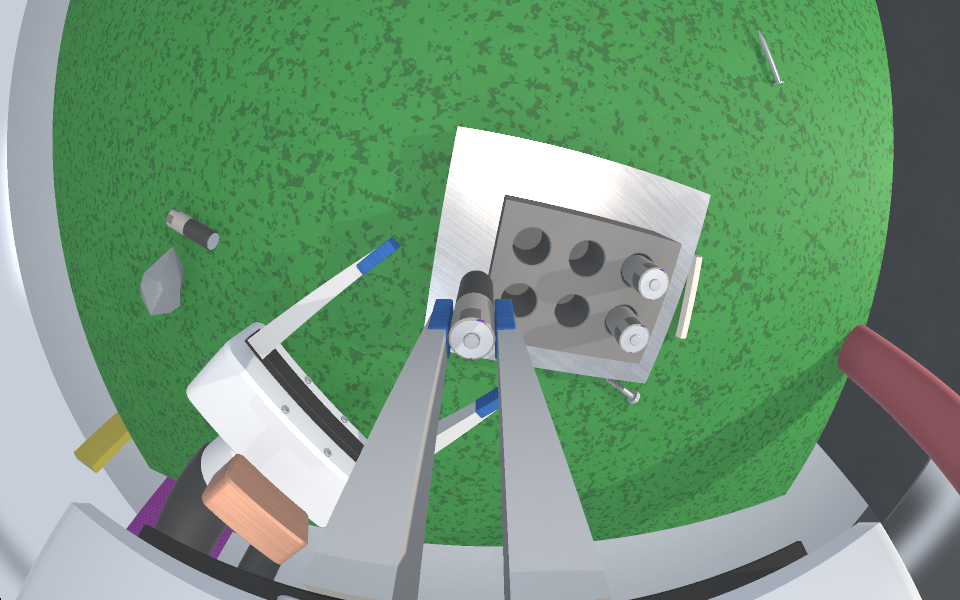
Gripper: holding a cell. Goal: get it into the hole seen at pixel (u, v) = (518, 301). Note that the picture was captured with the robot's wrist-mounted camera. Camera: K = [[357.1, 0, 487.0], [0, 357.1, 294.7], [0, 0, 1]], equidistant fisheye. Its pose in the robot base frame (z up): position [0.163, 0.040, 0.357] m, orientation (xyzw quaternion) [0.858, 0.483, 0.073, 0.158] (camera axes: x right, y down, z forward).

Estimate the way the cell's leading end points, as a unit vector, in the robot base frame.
[-0.02, -0.02, -1.00]

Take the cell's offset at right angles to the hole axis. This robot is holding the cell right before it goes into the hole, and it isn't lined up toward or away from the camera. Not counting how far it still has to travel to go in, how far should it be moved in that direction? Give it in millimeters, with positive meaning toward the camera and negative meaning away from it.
-9 mm

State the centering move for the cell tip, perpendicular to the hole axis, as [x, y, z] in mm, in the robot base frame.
[17.2, 11.4, 0.0]

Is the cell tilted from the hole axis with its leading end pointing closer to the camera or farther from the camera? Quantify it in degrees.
0.2° closer

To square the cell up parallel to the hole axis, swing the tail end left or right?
Left

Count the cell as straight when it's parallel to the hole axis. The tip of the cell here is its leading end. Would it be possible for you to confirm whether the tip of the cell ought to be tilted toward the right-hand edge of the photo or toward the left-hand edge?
It ought to be tilted toward the right-hand edge.

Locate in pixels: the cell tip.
(476, 286)

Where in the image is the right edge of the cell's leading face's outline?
(493, 285)

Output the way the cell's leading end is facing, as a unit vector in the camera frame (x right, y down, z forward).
[0.00, -0.35, 0.94]

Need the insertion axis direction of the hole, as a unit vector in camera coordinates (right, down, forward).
[0.03, -0.34, 0.94]

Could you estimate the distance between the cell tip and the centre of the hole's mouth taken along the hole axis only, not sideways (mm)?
5

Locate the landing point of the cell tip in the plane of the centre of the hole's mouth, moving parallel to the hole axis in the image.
(477, 282)

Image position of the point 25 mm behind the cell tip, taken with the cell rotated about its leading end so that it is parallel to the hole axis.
(472, 307)

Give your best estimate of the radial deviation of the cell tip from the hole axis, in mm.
21

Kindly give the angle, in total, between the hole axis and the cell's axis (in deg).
1.6
